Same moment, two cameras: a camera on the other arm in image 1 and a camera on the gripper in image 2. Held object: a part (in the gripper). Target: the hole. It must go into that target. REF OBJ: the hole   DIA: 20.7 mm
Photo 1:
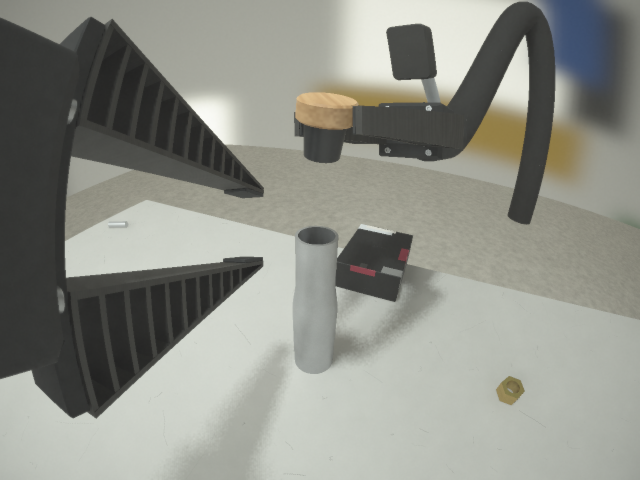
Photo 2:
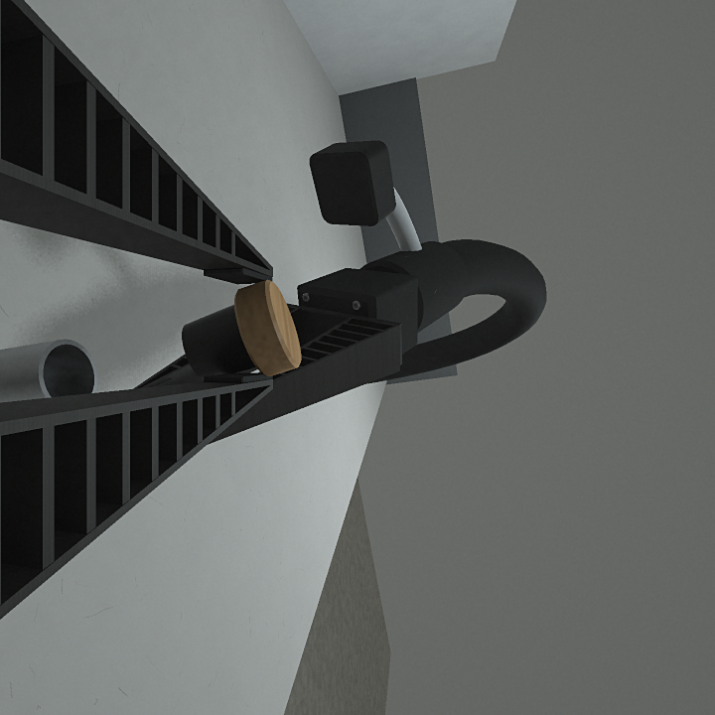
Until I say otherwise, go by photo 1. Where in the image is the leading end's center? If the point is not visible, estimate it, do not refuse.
(321, 155)
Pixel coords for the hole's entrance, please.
(316, 235)
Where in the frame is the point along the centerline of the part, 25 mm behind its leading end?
(327, 106)
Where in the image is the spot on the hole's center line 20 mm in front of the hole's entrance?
(317, 201)
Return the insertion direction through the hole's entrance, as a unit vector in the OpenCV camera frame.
[-0.03, 0.87, 0.48]
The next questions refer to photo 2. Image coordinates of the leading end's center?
(197, 351)
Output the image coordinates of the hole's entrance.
(70, 376)
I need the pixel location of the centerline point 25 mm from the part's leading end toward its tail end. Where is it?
(274, 326)
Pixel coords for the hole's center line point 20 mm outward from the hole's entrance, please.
(126, 367)
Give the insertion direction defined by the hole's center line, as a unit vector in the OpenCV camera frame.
[-0.98, 0.14, 0.16]
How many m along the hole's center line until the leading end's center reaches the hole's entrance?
0.0446 m
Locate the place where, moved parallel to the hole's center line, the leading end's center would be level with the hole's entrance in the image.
(69, 371)
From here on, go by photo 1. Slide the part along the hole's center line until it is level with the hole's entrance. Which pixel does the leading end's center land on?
(319, 235)
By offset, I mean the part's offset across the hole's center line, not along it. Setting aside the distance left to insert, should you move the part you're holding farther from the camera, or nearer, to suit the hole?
Farther
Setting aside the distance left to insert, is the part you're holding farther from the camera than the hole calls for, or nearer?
Nearer
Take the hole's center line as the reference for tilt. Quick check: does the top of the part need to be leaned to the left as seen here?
Yes.
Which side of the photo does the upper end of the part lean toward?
The right.
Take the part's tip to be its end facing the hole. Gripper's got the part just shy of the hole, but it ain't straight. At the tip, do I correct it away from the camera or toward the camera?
Toward
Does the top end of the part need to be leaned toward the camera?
No
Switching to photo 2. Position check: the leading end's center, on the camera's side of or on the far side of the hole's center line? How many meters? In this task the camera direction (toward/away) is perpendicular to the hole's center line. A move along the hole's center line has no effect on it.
Camera's side, 0.0002 m
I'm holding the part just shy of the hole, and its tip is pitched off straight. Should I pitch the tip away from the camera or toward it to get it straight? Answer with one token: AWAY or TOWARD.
AWAY
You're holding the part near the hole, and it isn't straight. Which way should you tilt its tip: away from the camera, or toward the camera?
away
